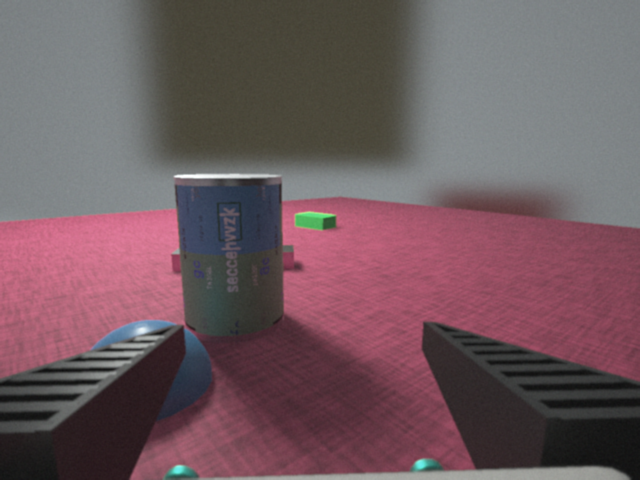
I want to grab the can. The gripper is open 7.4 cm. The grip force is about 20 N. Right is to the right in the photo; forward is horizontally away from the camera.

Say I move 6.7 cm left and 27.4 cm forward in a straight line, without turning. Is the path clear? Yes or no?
No
